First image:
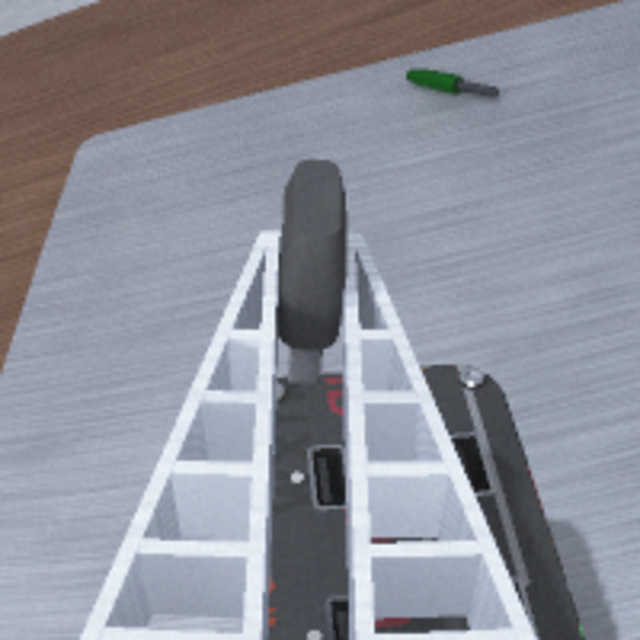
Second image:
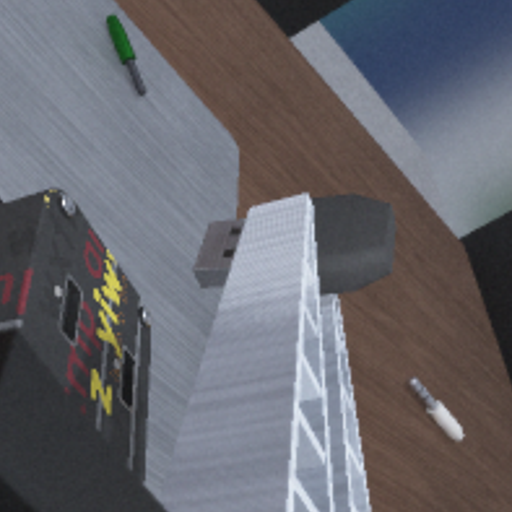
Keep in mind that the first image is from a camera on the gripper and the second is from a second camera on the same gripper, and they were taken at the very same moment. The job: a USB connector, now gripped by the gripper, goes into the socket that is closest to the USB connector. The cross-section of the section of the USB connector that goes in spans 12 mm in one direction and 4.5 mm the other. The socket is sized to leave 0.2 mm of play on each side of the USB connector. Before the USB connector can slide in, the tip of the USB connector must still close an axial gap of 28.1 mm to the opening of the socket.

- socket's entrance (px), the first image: [329, 476]
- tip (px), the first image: [304, 348]
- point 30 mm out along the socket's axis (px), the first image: [332, 341]
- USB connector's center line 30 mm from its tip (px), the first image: [316, 205]
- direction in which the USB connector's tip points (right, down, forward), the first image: [-0.05, 0.75, 0.66]
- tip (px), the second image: [204, 254]
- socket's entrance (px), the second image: [71, 309]
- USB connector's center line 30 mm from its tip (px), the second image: [380, 238]
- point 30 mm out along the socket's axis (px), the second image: [224, 269]
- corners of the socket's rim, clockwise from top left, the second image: [68, 276], [81, 292], [73, 344], [60, 328]
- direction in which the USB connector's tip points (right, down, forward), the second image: [-0.95, 0.13, 0.28]
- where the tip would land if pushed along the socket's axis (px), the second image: [60, 292]
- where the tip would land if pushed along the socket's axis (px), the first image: [304, 474]
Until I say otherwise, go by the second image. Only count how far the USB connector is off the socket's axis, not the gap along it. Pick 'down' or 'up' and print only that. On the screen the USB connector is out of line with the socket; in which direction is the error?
up
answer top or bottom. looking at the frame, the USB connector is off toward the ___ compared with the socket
top
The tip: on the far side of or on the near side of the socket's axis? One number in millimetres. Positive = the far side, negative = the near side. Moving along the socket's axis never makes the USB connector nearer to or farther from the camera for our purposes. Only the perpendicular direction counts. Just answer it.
-2.2
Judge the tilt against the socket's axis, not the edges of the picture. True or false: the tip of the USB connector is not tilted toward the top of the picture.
False
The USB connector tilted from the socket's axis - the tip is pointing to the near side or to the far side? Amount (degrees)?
far side, 7°
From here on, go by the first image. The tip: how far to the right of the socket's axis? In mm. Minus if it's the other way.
-4.0
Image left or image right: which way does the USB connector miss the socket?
Image left
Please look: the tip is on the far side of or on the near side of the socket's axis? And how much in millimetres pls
far side, 0.4 mm
